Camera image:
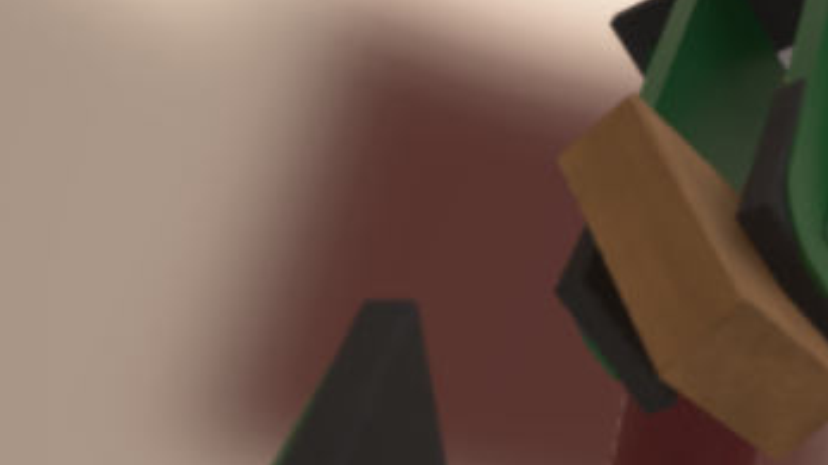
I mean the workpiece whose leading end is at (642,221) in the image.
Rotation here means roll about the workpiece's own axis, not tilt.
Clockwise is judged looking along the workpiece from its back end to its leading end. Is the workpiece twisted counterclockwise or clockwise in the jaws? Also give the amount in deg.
clockwise, 22°

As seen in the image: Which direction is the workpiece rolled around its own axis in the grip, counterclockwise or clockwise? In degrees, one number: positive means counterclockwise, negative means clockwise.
22

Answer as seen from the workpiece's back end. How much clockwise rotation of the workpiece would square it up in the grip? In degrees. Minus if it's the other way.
-22

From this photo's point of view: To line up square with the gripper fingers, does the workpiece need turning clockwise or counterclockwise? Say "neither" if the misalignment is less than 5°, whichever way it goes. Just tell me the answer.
clockwise
